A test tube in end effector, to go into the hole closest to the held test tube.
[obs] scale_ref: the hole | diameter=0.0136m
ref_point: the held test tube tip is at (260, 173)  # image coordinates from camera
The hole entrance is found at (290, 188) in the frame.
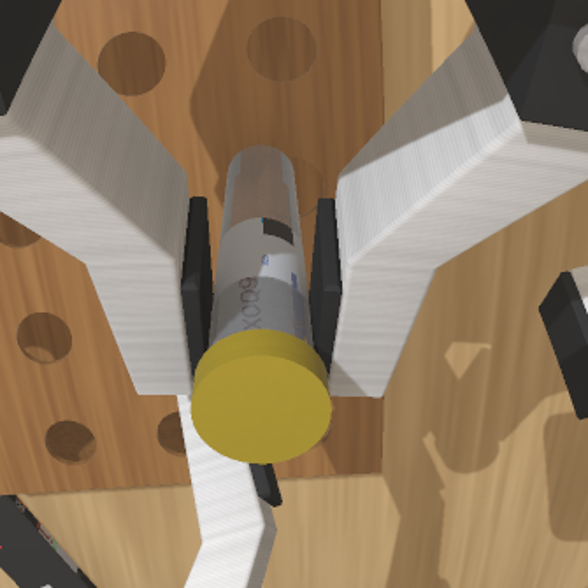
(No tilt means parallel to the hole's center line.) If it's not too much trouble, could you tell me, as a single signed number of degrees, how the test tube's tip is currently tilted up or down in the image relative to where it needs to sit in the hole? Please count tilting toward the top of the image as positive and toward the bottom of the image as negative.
+9.0°
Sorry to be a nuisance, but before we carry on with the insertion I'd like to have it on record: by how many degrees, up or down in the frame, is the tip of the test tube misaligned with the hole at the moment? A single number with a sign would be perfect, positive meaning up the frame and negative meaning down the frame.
+9.0°
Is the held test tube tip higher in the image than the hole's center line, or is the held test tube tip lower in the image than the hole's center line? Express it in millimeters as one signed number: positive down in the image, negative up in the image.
-3.8
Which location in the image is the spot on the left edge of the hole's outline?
(257, 188)
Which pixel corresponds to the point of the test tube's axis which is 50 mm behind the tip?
(260, 296)
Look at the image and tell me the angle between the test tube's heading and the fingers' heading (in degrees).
71.4°
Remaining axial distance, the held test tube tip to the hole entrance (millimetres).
Can't tell exactly from nearly end-on: about 0 to 9 mm. A side view would help.
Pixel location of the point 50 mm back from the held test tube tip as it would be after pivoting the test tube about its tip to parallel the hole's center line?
(259, 244)
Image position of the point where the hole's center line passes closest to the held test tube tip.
(291, 191)
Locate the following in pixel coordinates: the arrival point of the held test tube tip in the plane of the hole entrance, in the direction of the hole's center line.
(260, 170)
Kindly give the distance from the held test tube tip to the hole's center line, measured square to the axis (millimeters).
7.2 mm
